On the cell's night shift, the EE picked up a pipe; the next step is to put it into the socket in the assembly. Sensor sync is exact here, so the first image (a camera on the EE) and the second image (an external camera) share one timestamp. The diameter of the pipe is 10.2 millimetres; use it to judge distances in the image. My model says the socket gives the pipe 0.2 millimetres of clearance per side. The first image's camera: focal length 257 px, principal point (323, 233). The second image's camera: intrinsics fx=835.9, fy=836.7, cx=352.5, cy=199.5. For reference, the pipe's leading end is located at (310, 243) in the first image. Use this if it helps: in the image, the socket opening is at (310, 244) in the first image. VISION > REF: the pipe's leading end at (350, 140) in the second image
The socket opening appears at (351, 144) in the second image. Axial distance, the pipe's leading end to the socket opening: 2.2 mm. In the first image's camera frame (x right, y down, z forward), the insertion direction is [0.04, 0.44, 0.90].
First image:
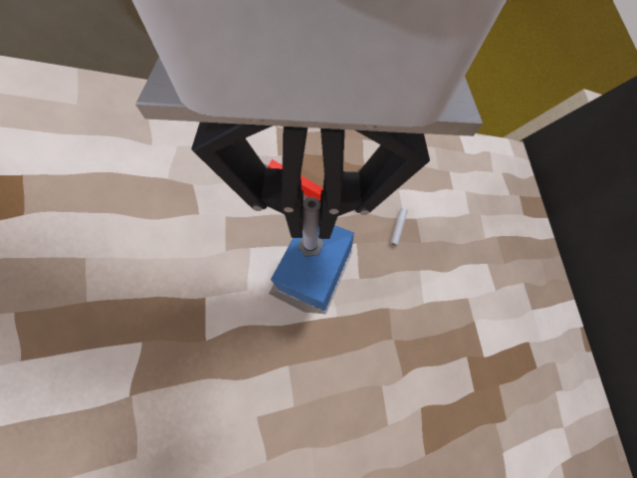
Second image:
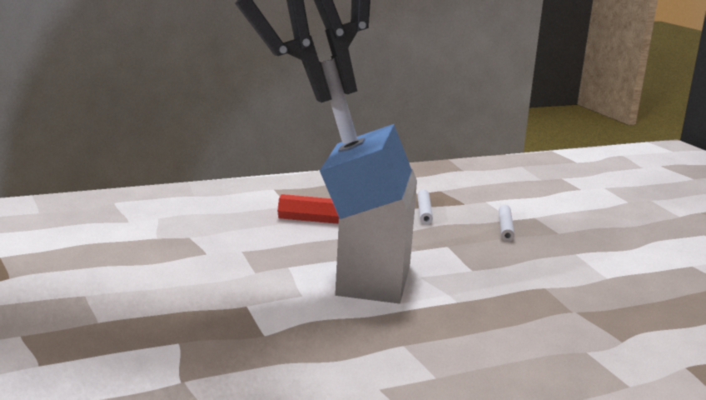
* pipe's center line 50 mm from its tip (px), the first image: (311, 208)
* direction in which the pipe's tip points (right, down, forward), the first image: [-0.06, 0.44, 0.89]
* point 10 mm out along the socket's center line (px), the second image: (345, 130)
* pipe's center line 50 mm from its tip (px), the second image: (328, 66)
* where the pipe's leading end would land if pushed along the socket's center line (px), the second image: (351, 144)
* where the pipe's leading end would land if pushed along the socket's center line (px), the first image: (310, 244)
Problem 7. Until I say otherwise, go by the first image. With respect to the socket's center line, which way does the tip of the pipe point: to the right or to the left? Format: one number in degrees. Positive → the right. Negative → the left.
-5.7
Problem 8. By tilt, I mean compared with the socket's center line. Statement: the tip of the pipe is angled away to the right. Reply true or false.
false
